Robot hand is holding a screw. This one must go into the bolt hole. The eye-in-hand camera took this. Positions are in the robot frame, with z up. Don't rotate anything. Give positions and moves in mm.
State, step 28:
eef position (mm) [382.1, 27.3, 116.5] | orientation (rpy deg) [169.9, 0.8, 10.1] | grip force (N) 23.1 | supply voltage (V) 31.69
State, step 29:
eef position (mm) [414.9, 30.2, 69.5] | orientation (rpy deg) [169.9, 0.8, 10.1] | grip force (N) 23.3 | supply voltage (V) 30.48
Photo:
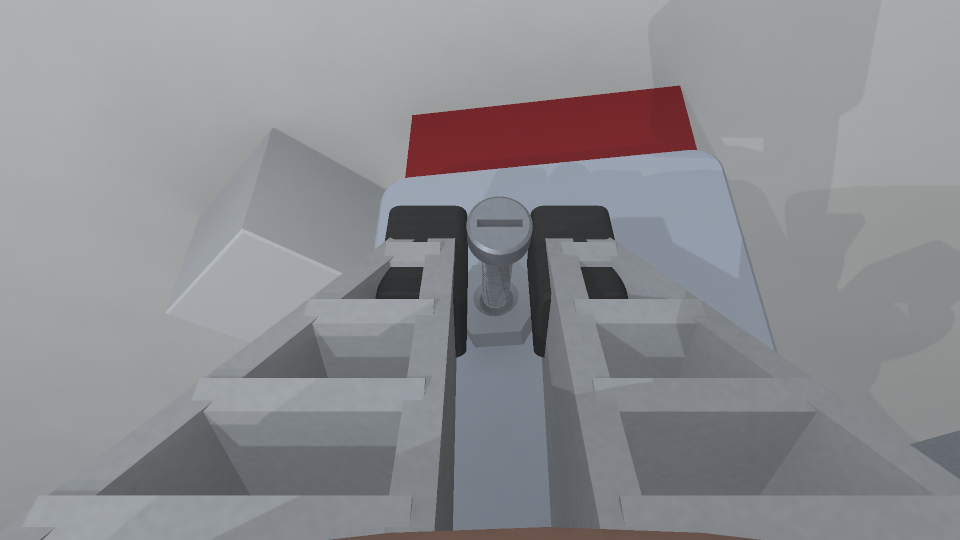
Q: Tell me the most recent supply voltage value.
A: 30.48 V
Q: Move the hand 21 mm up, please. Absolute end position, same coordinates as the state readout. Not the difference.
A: [414.9, 30.2, 90.5]
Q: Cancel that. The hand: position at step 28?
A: [382.1, 27.3, 116.5]
